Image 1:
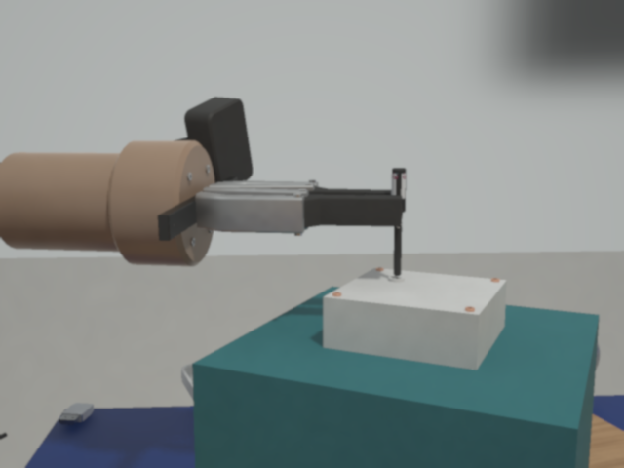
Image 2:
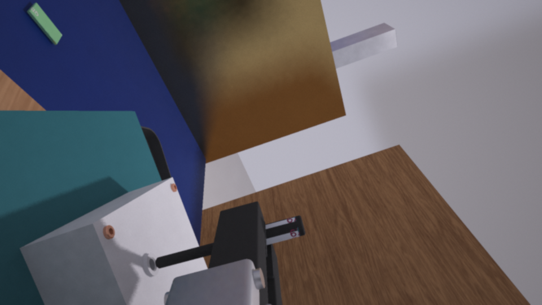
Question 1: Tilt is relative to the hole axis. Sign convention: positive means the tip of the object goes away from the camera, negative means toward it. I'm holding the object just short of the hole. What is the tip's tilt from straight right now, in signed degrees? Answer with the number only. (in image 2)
-2
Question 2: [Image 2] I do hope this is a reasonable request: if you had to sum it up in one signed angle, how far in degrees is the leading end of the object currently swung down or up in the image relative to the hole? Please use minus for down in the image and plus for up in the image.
+3°
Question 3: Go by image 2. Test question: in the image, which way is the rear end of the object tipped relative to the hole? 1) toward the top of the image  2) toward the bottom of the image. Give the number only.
2
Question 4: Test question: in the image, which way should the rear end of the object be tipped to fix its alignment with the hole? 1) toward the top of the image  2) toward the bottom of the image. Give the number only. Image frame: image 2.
1
